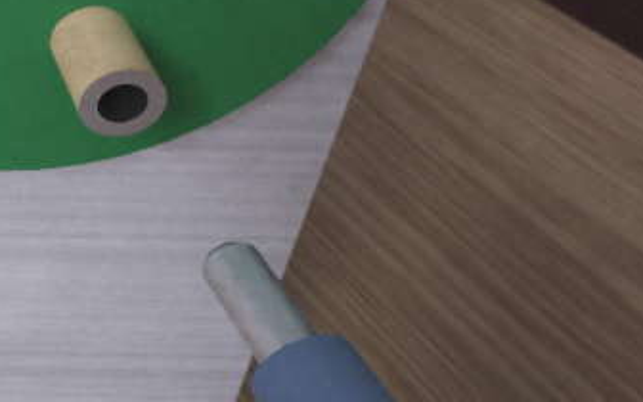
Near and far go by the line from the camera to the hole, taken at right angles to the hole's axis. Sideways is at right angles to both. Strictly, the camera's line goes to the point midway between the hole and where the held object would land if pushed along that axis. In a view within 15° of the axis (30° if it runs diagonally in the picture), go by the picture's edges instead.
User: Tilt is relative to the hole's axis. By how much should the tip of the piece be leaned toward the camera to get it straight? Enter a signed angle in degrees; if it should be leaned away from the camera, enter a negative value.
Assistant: -6.1°
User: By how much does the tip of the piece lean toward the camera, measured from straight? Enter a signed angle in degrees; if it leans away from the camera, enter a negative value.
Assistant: 6.1°
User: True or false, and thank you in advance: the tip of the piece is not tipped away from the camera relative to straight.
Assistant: True
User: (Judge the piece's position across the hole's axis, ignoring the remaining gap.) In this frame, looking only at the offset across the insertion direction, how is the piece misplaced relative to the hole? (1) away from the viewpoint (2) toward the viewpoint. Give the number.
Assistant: 2
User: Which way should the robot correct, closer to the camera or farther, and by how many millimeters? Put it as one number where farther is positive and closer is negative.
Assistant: +3.4 mm
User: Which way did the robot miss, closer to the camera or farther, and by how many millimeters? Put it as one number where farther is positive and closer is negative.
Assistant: -3.4 mm
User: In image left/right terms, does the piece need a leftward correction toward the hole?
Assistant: Yes
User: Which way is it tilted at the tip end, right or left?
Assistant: left
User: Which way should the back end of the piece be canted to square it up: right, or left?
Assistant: It should be canted left.
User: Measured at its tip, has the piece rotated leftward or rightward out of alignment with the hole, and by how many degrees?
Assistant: Leftward, 6.5°
